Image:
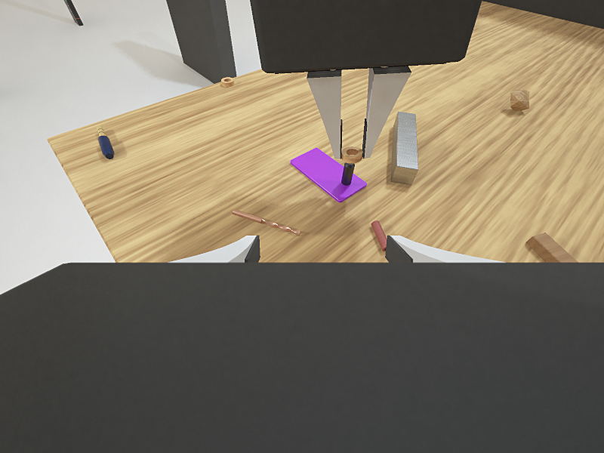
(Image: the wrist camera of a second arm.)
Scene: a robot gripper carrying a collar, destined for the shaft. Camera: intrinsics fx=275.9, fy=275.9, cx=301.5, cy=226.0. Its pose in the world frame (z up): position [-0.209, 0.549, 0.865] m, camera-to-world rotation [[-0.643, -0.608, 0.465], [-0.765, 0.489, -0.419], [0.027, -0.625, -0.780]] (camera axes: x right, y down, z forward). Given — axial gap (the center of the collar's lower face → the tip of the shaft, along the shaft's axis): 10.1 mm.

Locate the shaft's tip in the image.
(349, 163)
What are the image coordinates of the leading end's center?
(351, 157)
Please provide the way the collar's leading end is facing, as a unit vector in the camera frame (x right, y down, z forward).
[0.08, 0.69, 0.72]
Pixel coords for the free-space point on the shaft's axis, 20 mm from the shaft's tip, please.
(353, 145)
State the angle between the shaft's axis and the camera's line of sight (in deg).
53°
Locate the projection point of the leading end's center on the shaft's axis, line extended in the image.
(351, 154)
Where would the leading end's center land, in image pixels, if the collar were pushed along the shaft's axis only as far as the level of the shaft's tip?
(350, 166)
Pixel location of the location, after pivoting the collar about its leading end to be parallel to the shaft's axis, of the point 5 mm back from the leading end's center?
(352, 153)
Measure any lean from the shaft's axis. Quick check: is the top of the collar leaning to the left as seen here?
Yes.
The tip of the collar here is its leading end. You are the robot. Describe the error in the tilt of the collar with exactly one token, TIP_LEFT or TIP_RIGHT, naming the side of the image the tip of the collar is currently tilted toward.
TIP_RIGHT
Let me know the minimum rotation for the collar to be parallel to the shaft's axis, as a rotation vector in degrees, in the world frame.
[1, -8, 0]
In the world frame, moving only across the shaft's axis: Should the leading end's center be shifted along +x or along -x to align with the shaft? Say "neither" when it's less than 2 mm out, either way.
+x
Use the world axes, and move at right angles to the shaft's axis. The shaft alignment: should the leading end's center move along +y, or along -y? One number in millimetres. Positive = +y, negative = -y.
-3.6
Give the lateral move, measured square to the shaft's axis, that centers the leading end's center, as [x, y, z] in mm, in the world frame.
[3.6, -3.6, 0.0]
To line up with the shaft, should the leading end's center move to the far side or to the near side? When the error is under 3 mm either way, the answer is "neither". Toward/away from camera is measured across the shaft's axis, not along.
far side
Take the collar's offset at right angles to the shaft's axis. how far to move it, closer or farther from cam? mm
farther, 5.0 mm
